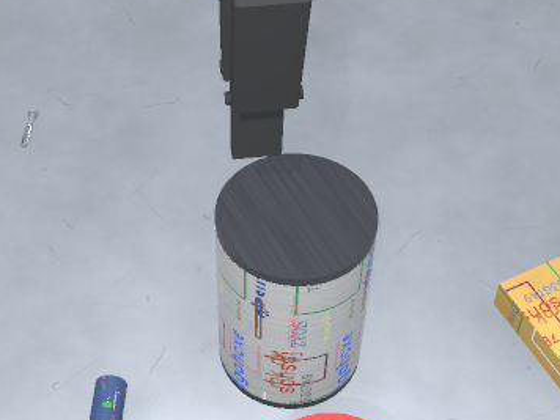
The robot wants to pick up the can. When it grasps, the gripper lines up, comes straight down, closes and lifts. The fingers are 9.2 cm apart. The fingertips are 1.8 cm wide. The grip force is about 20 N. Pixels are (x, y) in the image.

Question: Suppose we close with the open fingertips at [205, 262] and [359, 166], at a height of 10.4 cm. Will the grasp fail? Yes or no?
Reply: No
